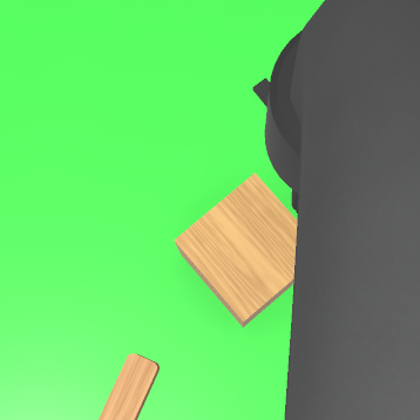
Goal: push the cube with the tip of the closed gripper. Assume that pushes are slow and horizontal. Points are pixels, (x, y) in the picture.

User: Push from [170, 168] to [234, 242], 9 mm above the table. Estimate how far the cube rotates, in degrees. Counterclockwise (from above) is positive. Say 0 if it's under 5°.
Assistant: 0
